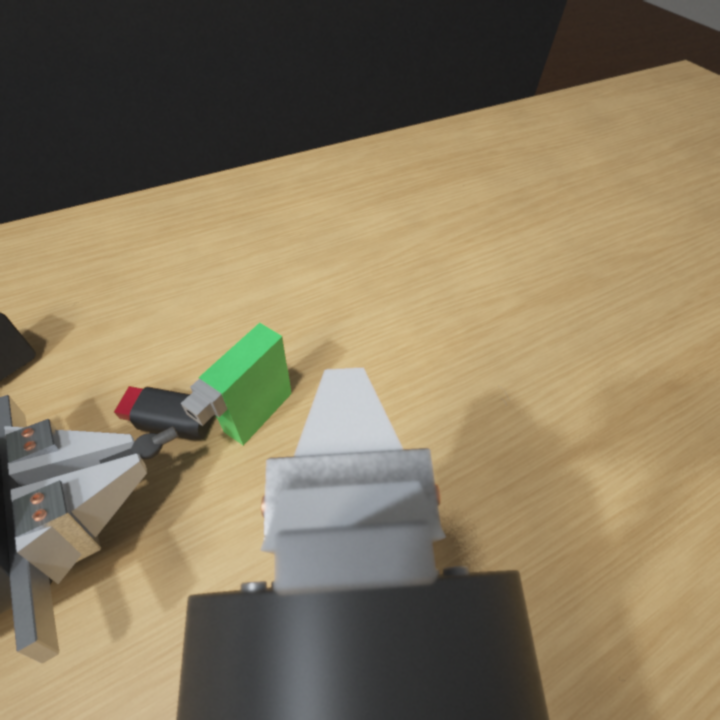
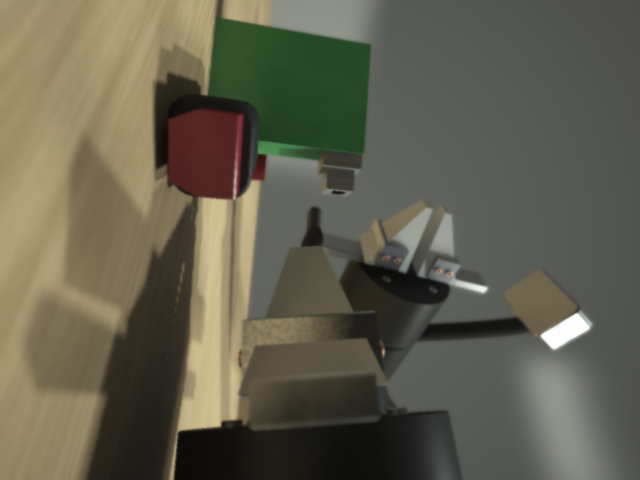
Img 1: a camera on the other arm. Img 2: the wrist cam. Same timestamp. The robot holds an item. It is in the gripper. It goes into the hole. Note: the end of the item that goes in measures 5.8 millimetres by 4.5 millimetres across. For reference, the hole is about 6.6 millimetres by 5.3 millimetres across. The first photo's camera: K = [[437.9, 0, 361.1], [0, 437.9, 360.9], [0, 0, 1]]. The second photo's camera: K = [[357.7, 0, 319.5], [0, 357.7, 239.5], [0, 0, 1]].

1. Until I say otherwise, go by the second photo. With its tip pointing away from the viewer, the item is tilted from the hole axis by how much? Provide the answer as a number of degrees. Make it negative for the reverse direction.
22

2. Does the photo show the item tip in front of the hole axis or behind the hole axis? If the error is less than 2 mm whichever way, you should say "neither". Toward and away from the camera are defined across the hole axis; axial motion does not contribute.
in front

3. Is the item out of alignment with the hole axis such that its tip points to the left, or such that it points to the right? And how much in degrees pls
2° left

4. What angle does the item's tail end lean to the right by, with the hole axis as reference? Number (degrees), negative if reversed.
2

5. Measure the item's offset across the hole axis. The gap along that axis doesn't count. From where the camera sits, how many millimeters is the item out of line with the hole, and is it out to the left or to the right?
8.1 mm, to the left

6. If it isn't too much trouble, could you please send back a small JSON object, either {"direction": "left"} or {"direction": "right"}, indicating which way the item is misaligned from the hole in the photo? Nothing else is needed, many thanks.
{"direction": "left"}
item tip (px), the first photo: (175, 431)
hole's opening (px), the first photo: (191, 414)
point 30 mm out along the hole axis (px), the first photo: (138, 465)
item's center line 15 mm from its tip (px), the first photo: (144, 448)
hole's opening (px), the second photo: (336, 192)
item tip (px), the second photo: (313, 210)
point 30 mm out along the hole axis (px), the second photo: (331, 271)
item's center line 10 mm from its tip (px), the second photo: (312, 235)
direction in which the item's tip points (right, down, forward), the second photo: [0.04, -0.90, 0.44]
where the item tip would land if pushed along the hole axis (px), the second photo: (315, 187)
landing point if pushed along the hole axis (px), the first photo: (189, 418)

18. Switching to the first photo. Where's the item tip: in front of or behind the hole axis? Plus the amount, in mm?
10.3 mm behind

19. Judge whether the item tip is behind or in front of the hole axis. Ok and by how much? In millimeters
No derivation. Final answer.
10.3 mm behind
